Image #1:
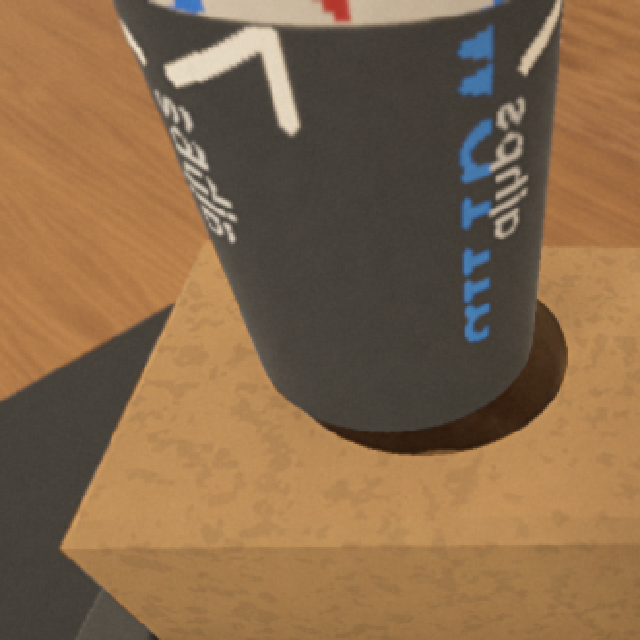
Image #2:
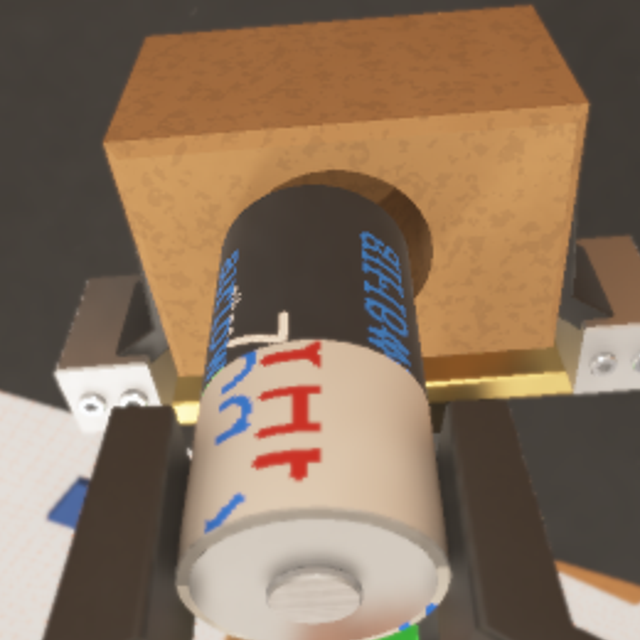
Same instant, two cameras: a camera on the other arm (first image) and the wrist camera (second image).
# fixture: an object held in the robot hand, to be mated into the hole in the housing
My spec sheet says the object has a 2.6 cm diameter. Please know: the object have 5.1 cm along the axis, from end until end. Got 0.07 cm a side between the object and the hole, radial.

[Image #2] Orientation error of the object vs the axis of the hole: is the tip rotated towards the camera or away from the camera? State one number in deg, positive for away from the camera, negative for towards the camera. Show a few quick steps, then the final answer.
Tip at [315, 265]
50 mm back along its center line: [314, 589]
If it were straight, that would be at [316, 581]
The difference has a component of 8.6 px away from the camera
At about 5.69 px/mm, that's 8.6 / 5.69 = 1.5 mm
Its tail end leans asin(1.5 / 50) = 2° that way, so its tip points towards the camera
So: -2

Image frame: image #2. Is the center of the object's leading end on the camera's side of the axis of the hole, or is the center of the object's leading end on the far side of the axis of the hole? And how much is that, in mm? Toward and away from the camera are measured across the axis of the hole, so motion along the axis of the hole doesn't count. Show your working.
Image #2: tip at [315, 265], hole at [336, 259]
Image #1: tip at [399, 329], hole at [429, 346]
Let g be the gap along the axis, d the offset away from image #2's camera, and s the offset to the right in image #2
s ≈ -2.9 mm
In image #2 it looks 0.8 mm out along the axis: 0.57 g + 0.82 d + 0.02 s = 0.8
In image #1 it looks 1.8 mm out along the axis: 0.75 g - 0.65 d - 0.12 s = 1.8
Solving: g = 1.8 mm, d = -0.2 mm
So: camera's side, 0.2 mm

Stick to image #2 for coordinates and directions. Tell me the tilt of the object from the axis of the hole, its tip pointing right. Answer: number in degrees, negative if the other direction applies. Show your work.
Tip at [315, 265]
50 mm back along its center line: [314, 589]
If it were straight, that would be at [316, 581]
The difference has a component of 2.8 px left
At about 10.7 px/mm, that's 2.8 / 10.7 = 0.3 mm
Its tail end leans asin(0.3 / 50) = 0° that way
So: 0
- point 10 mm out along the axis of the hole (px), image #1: [422, 257]
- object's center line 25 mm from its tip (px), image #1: [355, 26]
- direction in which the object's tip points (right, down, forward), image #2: [-0.05, -0.73, 0.69]
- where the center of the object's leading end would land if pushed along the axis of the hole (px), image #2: [315, 258]
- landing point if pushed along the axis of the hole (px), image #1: [400, 343]
